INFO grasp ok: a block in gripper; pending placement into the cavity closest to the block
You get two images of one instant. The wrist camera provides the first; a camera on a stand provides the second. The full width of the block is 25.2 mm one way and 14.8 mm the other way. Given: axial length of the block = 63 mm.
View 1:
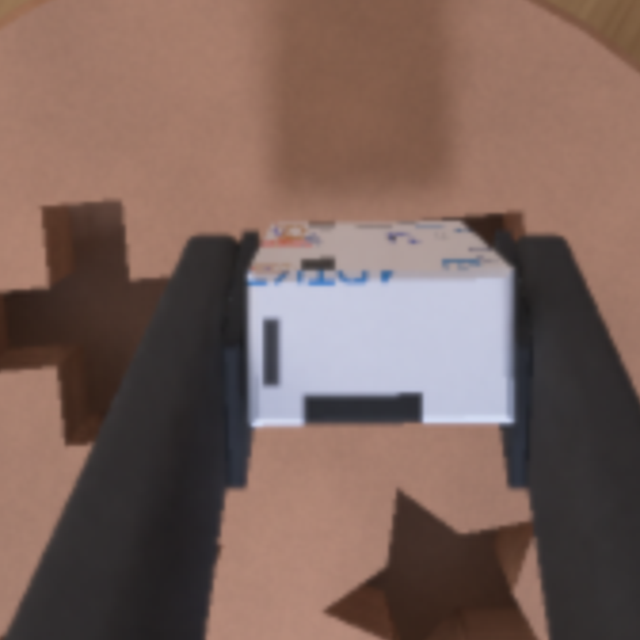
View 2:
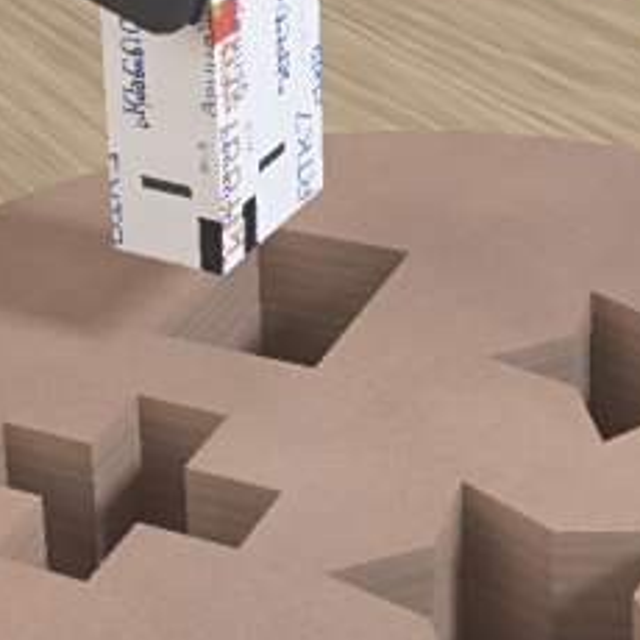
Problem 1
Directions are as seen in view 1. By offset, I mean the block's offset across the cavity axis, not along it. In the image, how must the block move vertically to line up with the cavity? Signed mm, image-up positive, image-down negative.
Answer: -3.9 mm
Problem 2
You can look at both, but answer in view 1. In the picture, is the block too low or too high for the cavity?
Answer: It's too high in the picture.
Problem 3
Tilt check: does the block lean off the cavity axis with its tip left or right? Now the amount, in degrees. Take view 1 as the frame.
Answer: Right, 0.7°
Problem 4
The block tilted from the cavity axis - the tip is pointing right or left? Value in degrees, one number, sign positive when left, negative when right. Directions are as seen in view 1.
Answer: -0.7
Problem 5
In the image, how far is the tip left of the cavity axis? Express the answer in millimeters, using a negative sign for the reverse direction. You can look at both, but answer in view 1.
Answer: 8.0
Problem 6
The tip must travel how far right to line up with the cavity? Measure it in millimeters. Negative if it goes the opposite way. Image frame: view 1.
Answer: 8.0
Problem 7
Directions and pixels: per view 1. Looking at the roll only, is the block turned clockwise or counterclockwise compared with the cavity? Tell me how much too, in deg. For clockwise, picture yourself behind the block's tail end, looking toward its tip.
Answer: Clockwise, 4.4°
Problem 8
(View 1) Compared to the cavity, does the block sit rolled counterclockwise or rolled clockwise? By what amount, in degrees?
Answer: Clockwise, 4.4°
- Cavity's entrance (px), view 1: [419, 294]
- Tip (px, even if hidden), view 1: [366, 276]
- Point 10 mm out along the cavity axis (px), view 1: [424, 302]
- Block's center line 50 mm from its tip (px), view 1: [377, 329]
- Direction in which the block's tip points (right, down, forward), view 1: [-0.03, -0.07, 1.00]
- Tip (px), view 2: [220, 222]
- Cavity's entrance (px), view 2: [283, 291]
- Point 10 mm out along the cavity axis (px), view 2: [281, 219]
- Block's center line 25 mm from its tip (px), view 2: [212, 32]
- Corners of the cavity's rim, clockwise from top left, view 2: [256, 223], [409, 252], [314, 368], [151, 332]
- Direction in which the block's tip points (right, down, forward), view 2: [0.08, 0.94, 0.33]
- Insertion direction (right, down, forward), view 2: [0.08, 0.95, 0.31]
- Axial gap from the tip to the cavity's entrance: 12.3 mm
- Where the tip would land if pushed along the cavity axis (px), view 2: [225, 312]
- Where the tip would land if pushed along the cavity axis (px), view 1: [363, 267]
